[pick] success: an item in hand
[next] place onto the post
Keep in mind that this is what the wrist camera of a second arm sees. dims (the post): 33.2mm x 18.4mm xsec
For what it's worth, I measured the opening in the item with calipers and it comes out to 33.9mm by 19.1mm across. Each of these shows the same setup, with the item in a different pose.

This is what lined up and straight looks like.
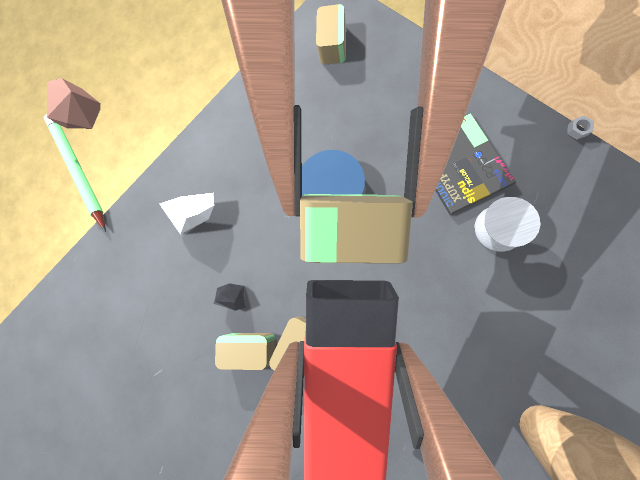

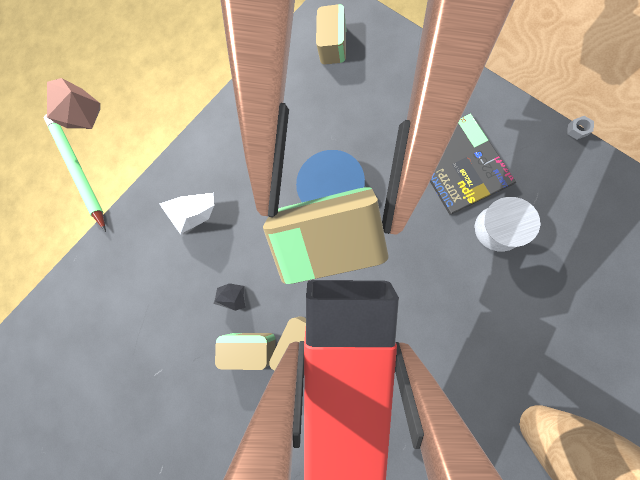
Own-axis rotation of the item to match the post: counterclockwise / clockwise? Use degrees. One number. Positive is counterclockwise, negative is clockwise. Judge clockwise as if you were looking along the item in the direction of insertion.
3
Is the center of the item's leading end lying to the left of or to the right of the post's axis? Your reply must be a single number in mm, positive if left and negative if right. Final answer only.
6.5
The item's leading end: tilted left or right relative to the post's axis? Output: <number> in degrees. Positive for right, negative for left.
15
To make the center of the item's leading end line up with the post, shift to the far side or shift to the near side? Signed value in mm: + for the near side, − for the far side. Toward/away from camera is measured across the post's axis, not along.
-4.3
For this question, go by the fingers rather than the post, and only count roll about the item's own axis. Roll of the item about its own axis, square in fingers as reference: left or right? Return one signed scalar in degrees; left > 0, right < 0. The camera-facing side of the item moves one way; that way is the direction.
-2
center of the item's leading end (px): (333, 259)
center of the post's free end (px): (350, 289)
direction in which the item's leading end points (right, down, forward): [0.25, 0.89, 0.37]
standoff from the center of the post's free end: 12.9 mm

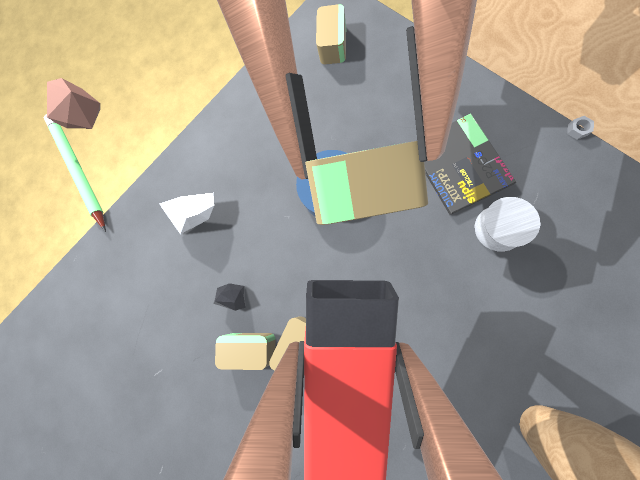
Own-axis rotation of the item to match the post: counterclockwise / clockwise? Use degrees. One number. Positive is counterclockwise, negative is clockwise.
-1
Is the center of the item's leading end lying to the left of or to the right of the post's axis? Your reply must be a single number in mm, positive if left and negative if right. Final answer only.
-5.3
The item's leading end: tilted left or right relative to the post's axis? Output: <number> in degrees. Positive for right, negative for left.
11
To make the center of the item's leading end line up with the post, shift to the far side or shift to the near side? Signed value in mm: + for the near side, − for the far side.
-0.3
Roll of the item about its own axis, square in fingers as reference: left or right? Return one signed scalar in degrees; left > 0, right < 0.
-32
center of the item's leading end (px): (368, 210)
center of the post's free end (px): (350, 289)
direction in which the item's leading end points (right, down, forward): [0.18, 0.95, 0.25]
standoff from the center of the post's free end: 30.2 mm

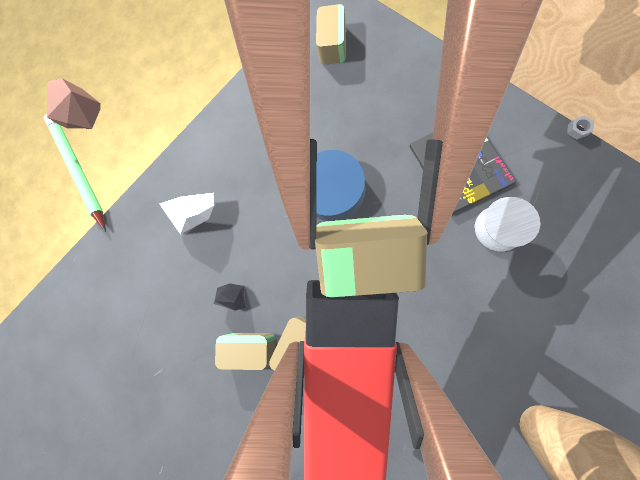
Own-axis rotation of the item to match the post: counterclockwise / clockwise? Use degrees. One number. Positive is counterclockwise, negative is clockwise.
2
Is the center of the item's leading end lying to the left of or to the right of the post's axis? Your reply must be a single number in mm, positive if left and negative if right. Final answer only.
-7.1
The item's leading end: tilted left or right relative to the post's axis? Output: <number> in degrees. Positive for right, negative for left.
5
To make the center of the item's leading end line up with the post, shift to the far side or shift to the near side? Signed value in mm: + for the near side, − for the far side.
1.5
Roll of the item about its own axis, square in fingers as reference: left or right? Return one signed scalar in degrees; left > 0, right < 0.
9
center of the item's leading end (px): (370, 278)
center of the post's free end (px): (350, 289)
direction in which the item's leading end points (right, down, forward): [0.10, 0.92, 0.39]
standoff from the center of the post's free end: 4.2 mm

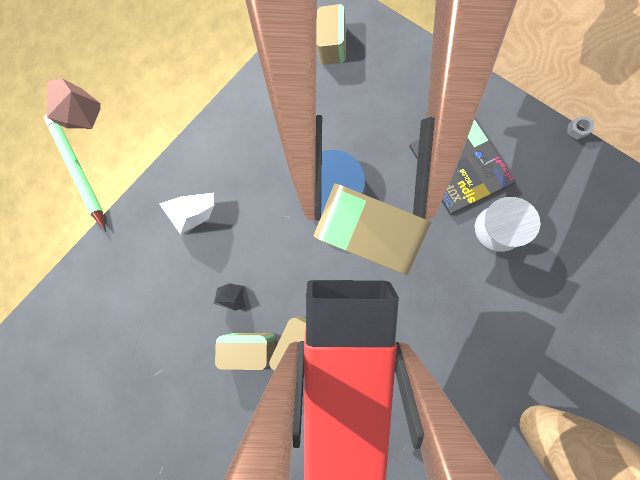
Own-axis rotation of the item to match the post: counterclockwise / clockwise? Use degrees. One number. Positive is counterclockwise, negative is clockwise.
2
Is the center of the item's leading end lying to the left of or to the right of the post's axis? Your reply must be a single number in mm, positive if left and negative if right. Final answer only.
-2.6
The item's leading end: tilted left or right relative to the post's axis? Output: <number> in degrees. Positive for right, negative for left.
-20
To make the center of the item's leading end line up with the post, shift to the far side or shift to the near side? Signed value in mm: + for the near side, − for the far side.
5.1
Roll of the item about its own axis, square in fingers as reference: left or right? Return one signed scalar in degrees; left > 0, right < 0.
5
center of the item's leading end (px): (359, 252)
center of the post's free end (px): (350, 289)
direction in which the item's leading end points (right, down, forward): [-0.37, 0.92, 0.11]
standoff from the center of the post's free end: 13.0 mm

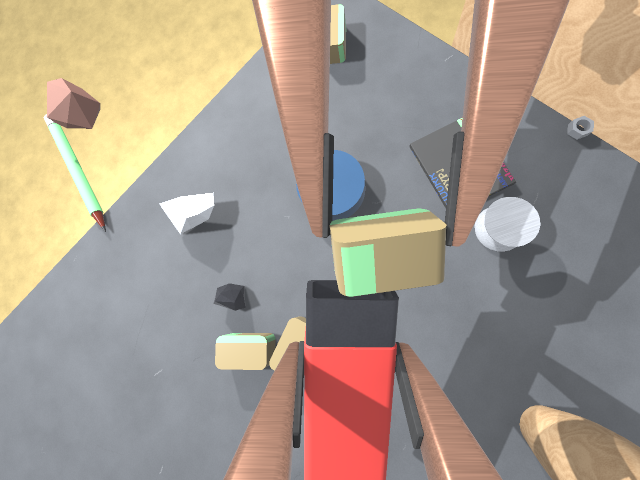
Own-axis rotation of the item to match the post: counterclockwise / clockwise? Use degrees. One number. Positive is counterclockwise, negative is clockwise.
-3
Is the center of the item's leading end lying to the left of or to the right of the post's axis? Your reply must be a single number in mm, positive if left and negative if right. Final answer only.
-12.9
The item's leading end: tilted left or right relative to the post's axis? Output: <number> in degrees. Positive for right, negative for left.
6
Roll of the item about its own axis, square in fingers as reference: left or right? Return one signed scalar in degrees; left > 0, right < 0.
-18
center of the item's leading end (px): (386, 275)
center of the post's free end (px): (350, 289)
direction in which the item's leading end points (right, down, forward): [0.12, 0.91, 0.40]
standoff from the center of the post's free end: 6.2 mm

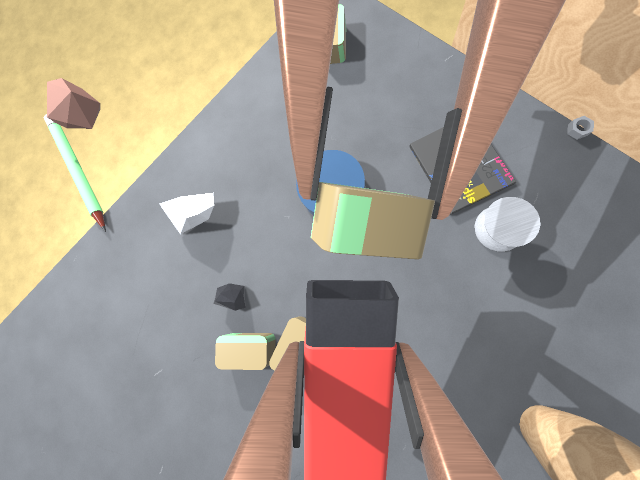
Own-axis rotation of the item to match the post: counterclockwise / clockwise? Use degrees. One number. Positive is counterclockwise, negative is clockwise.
-16
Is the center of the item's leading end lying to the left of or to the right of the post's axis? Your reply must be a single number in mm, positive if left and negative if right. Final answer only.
-4.6
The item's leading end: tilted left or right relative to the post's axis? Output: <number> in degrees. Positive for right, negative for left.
-8
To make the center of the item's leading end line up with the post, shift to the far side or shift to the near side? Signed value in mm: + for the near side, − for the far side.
-1.5
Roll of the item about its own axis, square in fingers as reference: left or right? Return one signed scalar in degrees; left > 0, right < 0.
-16
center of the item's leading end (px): (365, 247)
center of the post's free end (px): (350, 289)
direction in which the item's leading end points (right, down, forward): [-0.15, 0.96, 0.22]
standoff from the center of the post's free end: 17.1 mm
